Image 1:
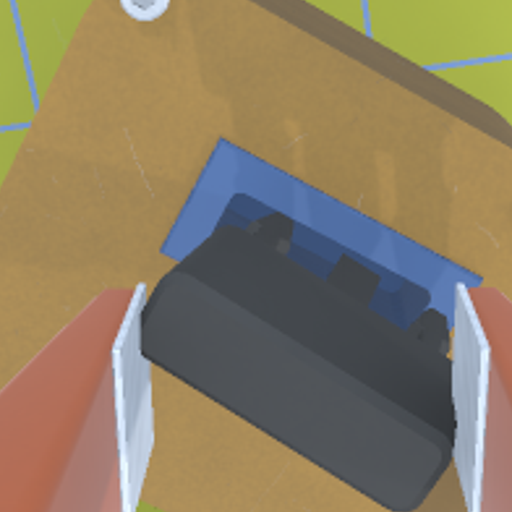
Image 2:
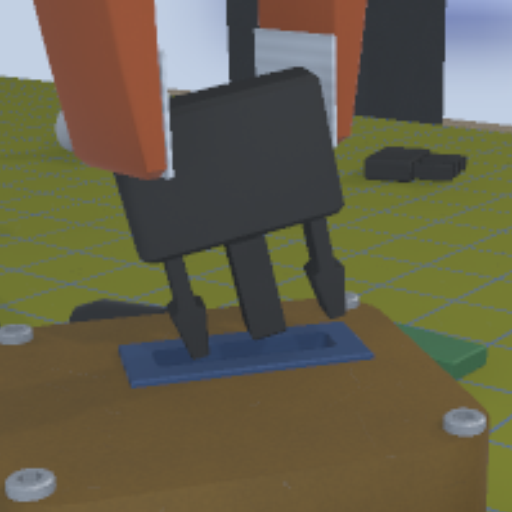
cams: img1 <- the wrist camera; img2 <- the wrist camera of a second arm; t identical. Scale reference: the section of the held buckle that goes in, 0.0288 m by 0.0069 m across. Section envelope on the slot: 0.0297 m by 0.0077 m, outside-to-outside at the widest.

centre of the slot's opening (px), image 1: (323, 266)
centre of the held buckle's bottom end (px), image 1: (349, 285)
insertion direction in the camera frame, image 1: [-0.03, -0.34, 0.94]
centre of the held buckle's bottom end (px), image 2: (266, 329)
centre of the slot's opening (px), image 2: (245, 348)
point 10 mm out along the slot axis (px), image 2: (242, 290)
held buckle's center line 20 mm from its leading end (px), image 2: (238, 215)
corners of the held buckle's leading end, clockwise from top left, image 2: (185, 344), (335, 300), (346, 314), (192, 360)
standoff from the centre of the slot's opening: 2.8 mm
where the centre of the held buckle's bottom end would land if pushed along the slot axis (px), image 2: (266, 345)
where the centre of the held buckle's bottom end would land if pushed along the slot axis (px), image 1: (348, 278)
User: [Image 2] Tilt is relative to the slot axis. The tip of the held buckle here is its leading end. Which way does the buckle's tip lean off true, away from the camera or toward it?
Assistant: Away
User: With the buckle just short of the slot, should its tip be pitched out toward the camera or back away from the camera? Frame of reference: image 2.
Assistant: Out toward the camera
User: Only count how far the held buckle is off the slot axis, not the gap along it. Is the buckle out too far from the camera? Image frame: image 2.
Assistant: Yes
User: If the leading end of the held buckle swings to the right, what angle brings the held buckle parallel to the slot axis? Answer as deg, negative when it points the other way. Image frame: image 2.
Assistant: -11
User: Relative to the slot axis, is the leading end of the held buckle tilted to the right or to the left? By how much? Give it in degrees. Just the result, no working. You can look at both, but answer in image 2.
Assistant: right, 11 deg
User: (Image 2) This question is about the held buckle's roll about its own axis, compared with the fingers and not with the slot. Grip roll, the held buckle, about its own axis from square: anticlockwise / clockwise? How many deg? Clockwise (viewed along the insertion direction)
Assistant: clockwise, 31 deg
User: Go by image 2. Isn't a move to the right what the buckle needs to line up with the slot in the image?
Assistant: No
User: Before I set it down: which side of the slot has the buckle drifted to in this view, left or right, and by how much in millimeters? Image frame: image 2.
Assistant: Right, 3.5 millimeters
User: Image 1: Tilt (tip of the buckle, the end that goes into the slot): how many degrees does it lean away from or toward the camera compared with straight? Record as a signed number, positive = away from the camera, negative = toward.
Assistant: 5°
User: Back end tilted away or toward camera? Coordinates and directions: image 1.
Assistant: toward
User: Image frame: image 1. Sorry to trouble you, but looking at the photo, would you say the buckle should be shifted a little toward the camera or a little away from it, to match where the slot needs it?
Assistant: toward
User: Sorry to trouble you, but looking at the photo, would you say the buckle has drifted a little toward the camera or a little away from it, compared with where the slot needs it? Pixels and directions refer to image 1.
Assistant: away
